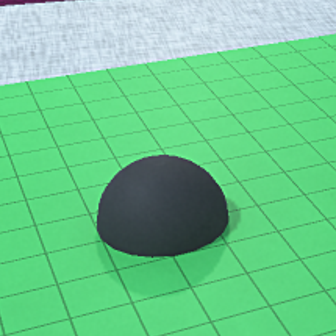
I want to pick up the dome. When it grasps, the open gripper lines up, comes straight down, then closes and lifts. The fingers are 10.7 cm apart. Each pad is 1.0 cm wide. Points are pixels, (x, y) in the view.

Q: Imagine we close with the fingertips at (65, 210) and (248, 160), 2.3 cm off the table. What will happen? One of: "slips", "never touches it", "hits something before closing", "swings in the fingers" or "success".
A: slips
